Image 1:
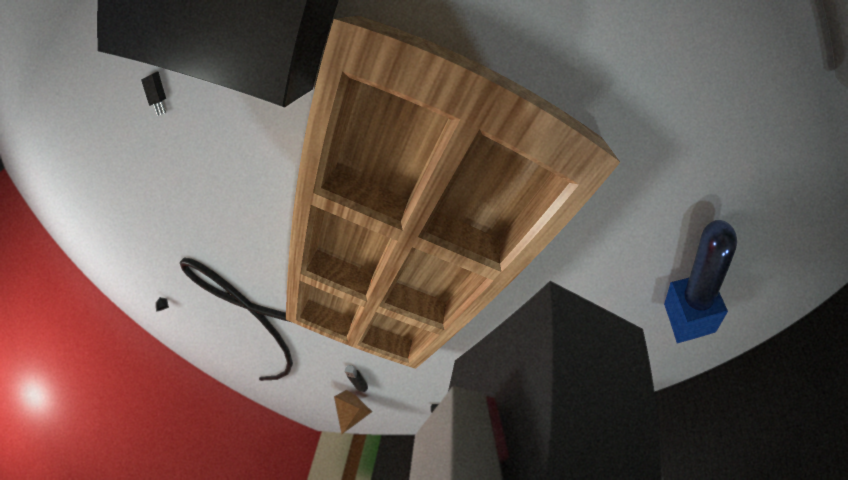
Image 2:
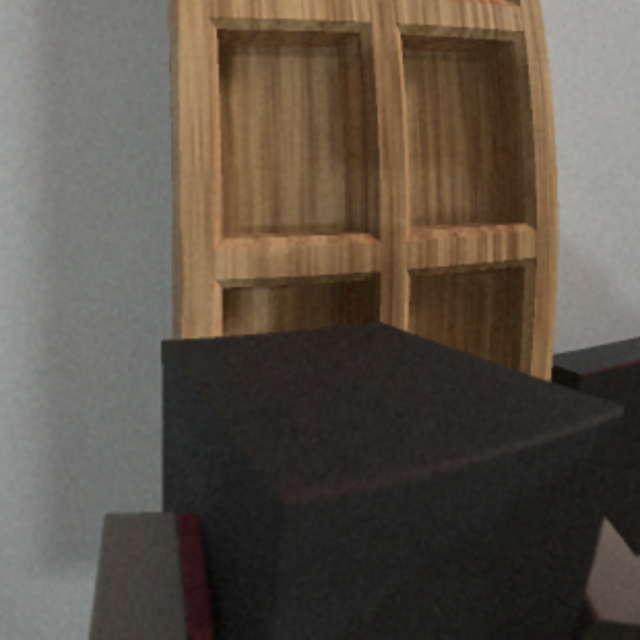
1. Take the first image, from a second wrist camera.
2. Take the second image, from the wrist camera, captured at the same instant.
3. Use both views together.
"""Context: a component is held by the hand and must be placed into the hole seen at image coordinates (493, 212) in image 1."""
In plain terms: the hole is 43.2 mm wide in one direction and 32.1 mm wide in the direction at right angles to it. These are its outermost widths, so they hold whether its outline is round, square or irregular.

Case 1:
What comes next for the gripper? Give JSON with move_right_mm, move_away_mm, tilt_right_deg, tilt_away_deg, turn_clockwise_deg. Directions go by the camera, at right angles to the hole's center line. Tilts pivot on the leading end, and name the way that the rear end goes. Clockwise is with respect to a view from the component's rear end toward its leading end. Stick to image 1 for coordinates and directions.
{"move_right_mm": -12.5, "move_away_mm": -11.0, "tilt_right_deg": 4, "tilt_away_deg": 3, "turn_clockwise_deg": 1}
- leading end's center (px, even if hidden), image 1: (543,348)
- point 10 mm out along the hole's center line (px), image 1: (494,231)
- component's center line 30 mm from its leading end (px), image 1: (536,464)
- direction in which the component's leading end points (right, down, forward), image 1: [0.24, -0.64, 0.73]
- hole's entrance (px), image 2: (298,386)
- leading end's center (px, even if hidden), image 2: (271,474)
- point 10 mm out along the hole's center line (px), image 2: (312,401)
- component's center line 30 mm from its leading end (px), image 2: (362,587)
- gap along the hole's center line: 44.3 mm
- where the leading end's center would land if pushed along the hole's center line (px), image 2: (220,386)
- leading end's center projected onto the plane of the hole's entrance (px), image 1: (531,234)
